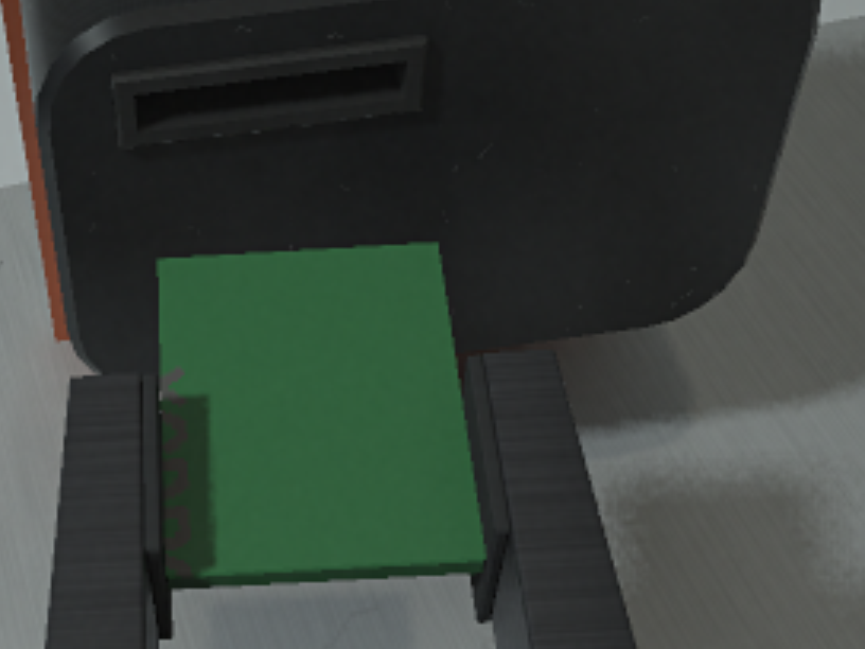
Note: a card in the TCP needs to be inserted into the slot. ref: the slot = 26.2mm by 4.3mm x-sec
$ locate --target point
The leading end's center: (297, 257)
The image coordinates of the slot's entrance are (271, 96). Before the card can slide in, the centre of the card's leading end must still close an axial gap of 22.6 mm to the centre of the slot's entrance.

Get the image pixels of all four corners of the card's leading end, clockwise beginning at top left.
(157, 257), (437, 240), (435, 257), (159, 273)
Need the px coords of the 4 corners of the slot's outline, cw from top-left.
(134, 94), (407, 60), (405, 99), (137, 132)
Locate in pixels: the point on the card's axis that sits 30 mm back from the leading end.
(323, 553)
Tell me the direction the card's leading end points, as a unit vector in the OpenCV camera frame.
[-0.03, -0.84, 0.54]
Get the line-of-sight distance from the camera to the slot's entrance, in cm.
15.5 cm
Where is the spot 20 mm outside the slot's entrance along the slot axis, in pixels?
(311, 231)
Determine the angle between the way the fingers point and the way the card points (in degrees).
0°
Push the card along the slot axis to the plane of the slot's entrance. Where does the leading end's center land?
(254, 103)
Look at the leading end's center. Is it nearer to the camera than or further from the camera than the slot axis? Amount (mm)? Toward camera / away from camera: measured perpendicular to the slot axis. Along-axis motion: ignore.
Further, 0.1 mm
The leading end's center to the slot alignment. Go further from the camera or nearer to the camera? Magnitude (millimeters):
Nearer, 0.1 mm
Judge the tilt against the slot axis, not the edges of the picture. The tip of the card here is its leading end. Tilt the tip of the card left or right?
Left
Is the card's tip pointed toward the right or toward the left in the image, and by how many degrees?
Toward the right, 8°
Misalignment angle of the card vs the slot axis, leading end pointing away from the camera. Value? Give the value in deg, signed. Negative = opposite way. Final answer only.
-5
